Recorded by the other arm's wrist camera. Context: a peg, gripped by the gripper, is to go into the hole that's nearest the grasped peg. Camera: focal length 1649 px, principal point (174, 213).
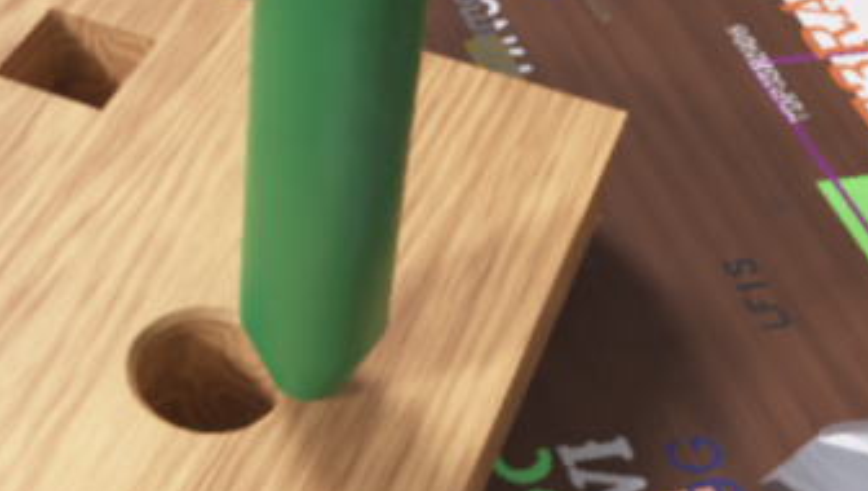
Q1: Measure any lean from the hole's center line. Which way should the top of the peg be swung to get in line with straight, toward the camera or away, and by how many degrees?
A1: Toward the camera, 4°
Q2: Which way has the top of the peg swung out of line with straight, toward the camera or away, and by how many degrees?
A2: Away from the camera, 4°
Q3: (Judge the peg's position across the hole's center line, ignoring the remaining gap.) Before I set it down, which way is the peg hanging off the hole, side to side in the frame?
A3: Right
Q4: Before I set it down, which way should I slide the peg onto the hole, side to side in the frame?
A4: Left
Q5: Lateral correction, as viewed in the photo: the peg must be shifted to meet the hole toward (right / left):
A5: Left
